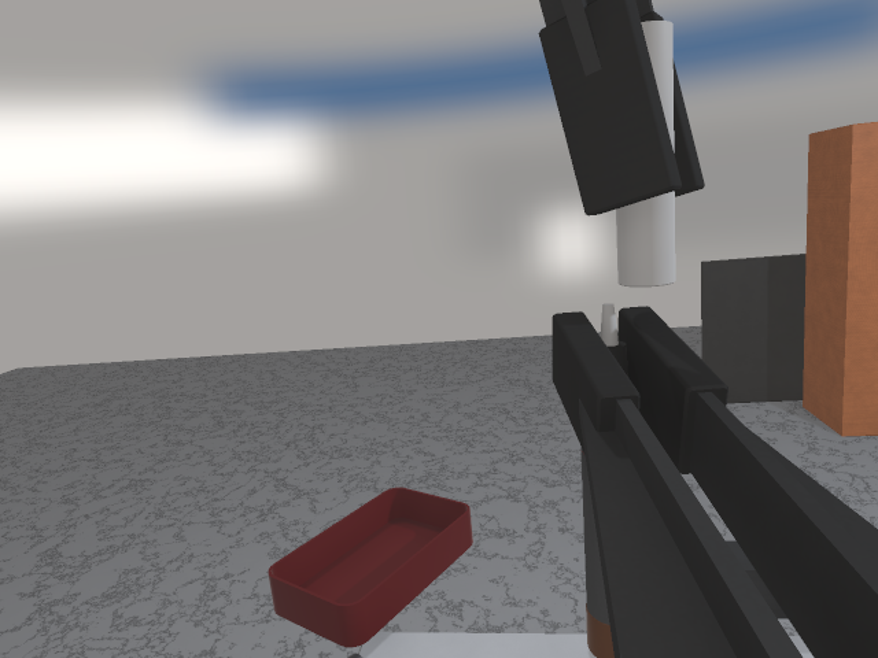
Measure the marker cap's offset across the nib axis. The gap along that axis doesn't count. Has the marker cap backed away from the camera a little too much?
Yes
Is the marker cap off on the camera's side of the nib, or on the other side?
the other side
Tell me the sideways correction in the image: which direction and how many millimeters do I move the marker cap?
Left, 8.3 mm
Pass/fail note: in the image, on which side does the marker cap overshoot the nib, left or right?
Right
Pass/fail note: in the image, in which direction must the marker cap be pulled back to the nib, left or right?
Left
